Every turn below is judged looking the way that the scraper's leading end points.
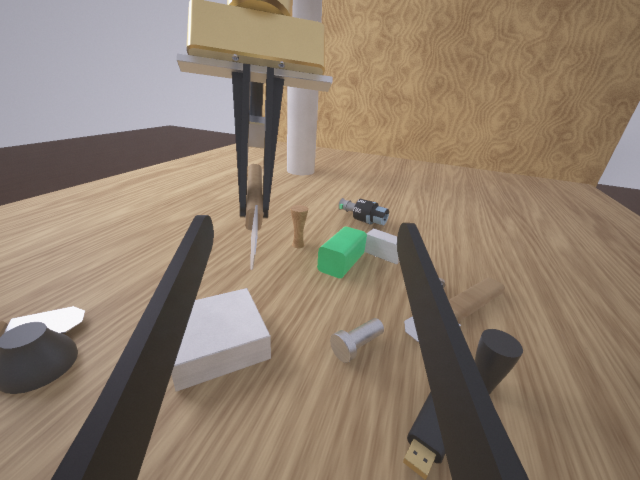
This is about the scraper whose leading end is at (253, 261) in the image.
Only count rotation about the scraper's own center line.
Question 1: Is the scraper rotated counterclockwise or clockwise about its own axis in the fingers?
Counterclockwise

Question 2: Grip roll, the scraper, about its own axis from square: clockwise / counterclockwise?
Counterclockwise
